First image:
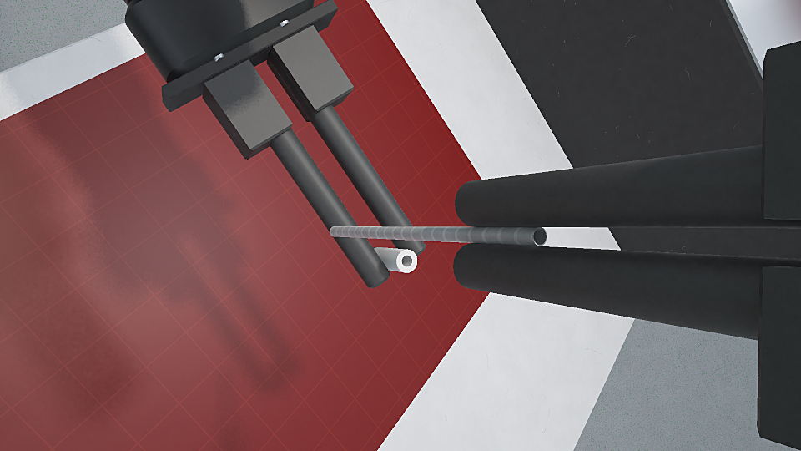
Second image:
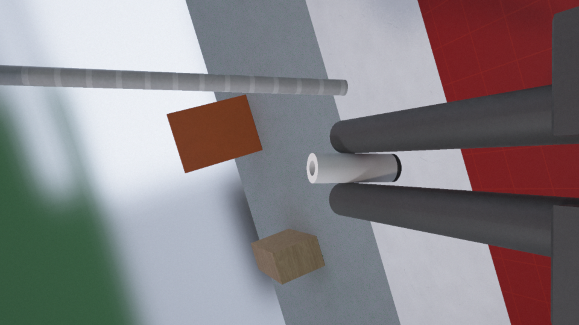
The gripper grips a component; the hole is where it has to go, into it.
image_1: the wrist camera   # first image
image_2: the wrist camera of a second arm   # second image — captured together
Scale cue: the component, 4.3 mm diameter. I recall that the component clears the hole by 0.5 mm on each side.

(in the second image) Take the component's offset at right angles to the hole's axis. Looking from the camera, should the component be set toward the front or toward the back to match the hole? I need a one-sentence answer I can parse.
It should be set toward the back.
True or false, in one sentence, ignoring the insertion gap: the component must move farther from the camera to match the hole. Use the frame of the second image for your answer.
True, it must move farther from the camera.
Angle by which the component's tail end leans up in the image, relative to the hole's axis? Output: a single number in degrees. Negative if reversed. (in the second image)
-1
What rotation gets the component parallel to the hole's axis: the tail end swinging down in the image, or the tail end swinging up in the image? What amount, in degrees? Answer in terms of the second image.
Up, 1 degree
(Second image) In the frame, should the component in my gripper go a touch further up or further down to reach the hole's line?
down
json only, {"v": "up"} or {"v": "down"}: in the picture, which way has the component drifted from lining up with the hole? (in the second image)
{"v": "up"}
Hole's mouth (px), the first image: (407, 261)
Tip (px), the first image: (334, 231)
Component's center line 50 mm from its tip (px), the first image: (388, 232)
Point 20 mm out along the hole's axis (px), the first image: (428, 263)
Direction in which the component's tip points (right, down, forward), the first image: [-0.47, 0.00, 0.88]
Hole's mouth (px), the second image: (312, 168)
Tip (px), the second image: (344, 87)
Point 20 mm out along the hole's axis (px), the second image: (256, 168)
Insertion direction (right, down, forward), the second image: [0.95, 0.00, 0.32]
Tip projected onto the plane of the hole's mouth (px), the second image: (353, 88)
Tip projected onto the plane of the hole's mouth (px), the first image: (332, 231)
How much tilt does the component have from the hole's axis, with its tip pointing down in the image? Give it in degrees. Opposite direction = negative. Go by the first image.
0
